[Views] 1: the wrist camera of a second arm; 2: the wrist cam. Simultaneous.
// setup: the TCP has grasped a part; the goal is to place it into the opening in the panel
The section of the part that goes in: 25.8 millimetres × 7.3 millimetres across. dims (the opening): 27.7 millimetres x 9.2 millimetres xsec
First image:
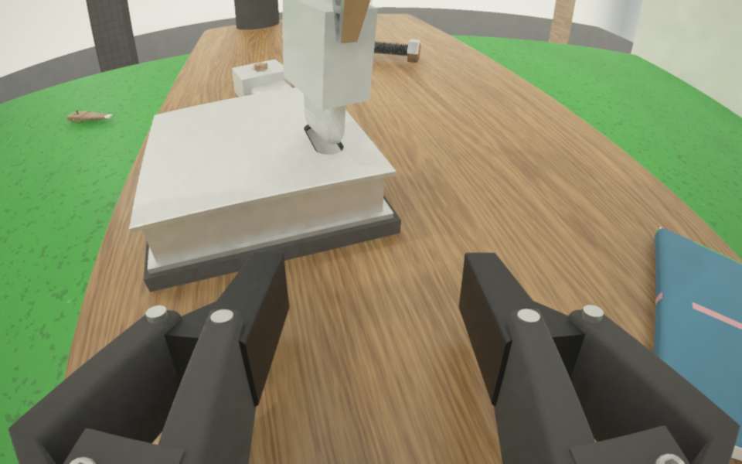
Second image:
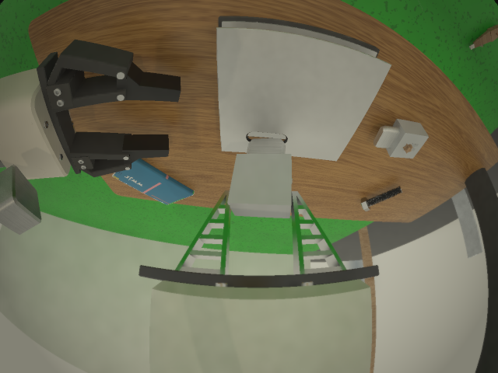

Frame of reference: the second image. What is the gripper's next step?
Swing the part's rear end 5° right, pivoting on its leading end. Twist it 12° clockwise, as seen from its rear end. Then slide it straight in.
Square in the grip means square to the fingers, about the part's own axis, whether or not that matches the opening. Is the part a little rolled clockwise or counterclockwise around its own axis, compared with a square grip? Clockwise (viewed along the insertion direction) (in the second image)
Counterclockwise
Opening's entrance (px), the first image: (322, 137)
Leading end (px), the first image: (323, 130)
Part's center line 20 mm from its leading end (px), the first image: (324, 84)
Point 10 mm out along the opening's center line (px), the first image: (321, 114)
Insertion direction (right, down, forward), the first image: [-0.02, 0.76, 0.65]
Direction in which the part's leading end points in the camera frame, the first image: [-0.08, 0.71, 0.70]
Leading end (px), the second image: (266, 141)
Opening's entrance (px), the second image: (267, 138)
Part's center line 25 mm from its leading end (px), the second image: (264, 170)
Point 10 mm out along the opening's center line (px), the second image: (267, 148)
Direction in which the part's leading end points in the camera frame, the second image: [0.12, -0.87, 0.47]
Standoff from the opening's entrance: 2.9 mm
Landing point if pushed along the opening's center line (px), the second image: (266, 138)
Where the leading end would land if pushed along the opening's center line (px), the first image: (323, 137)
